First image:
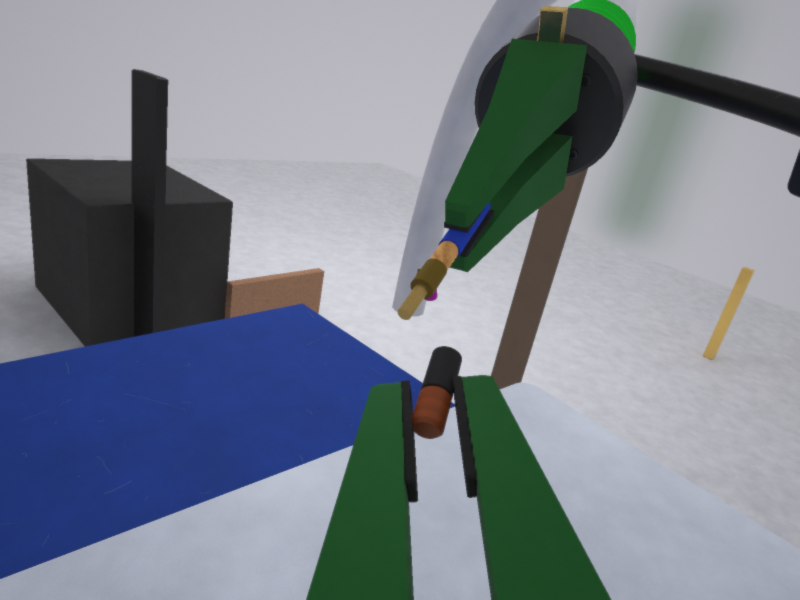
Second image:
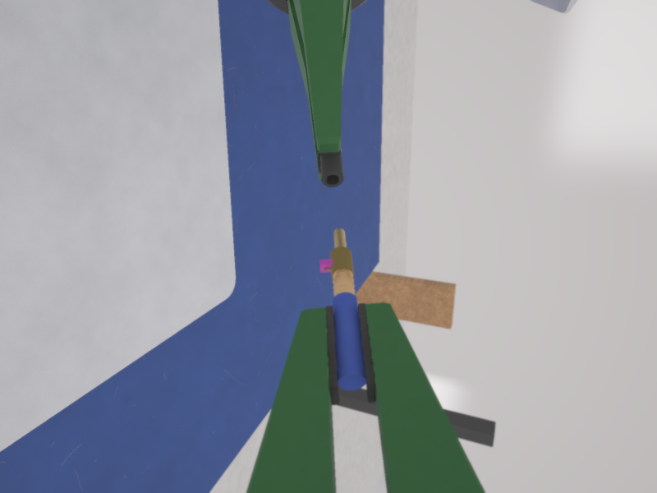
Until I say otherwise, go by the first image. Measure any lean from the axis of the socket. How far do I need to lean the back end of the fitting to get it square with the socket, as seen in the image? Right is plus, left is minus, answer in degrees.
-10°
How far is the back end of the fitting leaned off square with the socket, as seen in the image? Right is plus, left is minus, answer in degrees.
10°
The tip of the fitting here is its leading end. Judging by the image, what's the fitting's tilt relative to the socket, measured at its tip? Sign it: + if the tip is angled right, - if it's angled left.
-10°
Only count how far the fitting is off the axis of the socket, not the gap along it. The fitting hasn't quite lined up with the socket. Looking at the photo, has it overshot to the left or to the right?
It has overshot to the left.
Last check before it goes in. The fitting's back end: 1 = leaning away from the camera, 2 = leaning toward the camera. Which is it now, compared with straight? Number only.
2
